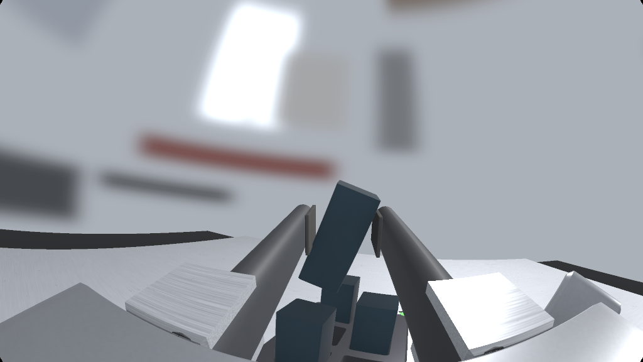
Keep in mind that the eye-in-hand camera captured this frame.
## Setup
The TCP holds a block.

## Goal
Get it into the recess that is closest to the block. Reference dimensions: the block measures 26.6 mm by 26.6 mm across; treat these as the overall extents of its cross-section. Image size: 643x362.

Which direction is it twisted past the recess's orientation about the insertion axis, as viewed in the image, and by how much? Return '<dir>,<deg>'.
counterclockwise,15.4

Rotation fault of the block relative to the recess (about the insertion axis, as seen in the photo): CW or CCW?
CCW

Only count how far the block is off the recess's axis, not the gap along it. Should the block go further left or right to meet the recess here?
right

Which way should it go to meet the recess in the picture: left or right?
Right

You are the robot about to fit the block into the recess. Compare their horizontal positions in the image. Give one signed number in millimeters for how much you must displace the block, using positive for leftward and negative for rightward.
-6.6 mm

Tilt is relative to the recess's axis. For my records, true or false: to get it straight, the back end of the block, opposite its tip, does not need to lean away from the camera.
False

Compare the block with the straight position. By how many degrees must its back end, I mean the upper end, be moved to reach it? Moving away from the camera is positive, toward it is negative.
+12.8°

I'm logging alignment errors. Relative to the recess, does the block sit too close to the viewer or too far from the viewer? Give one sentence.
It sits too close to the viewer.

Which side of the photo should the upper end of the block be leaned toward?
The left.

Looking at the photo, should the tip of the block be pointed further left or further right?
It should be pointed further right.
